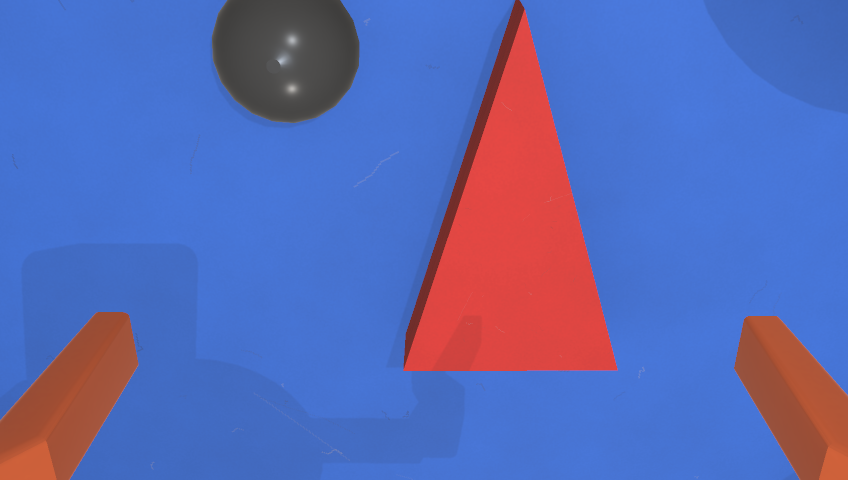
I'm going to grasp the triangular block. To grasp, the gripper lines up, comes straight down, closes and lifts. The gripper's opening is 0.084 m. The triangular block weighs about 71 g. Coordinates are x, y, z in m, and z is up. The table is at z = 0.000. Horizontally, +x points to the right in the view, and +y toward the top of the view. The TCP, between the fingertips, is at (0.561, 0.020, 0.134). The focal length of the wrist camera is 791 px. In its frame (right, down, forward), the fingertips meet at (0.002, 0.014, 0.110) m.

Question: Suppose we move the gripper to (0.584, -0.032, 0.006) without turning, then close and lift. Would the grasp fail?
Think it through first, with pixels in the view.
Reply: Open fingertips: (376, 258) and (644, 259)
Their height above the table: 0.006 m
Way in: clear.
The fingers overlap it by 0.016 m from their tips.
Width at the pads: 0.050 m
Once gripped, the pads press on it about 15° from head-on.
Weight: about 71 g
Center of mass: (511, 250), 0.005 m horizontally from the middle of where it's gripped
The pads can hold that.
Answer: No

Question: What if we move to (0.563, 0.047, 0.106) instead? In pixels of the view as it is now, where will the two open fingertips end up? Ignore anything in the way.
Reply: (180, 98) and (717, 99)

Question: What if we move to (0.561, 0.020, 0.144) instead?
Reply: (107, 383) and (765, 387)

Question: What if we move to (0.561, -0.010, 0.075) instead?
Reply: (246, 309) and (623, 311)

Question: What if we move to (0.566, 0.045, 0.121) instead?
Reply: (176, 146) and (775, 147)
